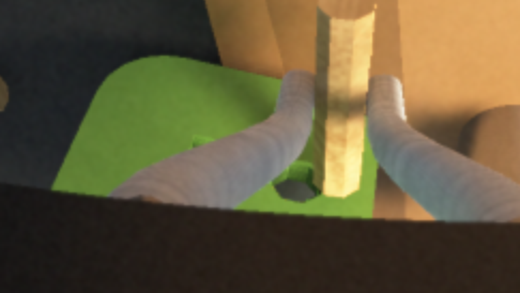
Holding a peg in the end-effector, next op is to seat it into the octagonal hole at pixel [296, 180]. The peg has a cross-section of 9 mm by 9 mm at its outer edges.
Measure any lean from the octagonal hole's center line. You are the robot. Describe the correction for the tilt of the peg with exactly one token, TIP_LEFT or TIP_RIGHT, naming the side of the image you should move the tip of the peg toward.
TIP_LEFT

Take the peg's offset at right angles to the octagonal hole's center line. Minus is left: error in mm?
7.7 mm

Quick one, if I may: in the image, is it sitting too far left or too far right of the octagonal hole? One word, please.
right

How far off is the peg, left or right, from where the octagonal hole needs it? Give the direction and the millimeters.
7.7 mm right
